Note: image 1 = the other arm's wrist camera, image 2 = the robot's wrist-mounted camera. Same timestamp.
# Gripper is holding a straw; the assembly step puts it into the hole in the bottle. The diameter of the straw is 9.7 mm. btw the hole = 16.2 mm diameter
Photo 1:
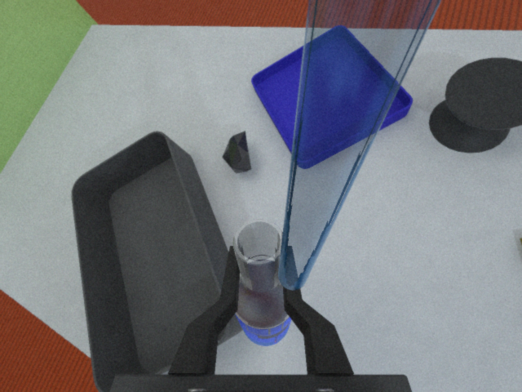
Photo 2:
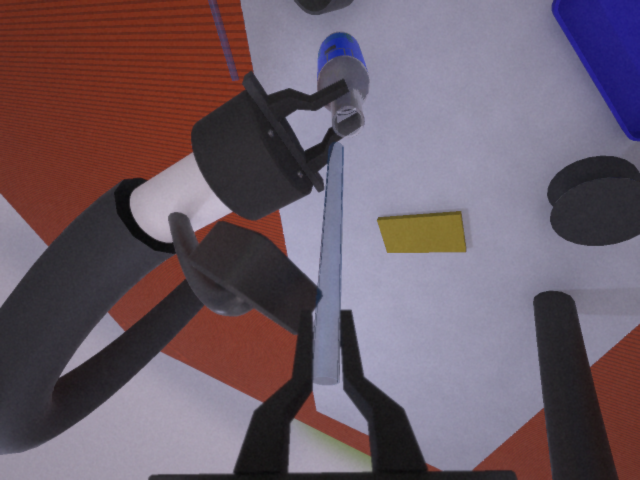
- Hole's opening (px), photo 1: [258, 240]
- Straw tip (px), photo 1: [292, 275]
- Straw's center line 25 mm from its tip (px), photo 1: [300, 246]
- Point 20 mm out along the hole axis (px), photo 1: [256, 209]
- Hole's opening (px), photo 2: [348, 122]
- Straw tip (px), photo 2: [336, 148]
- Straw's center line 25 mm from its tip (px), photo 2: [335, 172]
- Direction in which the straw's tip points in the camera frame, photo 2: [0.06, -0.75, 0.66]
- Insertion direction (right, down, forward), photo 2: [0.01, -0.72, 0.69]
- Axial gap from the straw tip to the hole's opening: 0.5 mm
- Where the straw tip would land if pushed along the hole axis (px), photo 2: [336, 148]
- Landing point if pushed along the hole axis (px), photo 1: [292, 275]
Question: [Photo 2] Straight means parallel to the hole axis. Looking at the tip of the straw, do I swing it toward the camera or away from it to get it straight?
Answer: Away
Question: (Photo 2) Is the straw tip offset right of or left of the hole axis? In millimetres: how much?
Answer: 8.7 mm left
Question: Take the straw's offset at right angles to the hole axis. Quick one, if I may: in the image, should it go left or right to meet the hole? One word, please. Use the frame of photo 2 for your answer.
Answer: right
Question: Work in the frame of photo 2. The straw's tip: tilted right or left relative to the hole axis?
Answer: Right
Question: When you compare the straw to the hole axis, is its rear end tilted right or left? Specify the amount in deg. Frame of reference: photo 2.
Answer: 4 degrees left
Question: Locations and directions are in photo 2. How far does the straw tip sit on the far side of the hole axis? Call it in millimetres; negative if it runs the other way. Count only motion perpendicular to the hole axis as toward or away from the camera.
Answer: 15.4
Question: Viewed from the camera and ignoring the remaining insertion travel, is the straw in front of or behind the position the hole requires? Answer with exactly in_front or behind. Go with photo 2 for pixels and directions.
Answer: behind
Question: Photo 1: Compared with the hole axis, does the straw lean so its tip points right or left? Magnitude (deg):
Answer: 1 degree left
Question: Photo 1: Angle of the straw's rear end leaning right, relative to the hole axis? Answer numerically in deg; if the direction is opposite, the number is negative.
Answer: 1
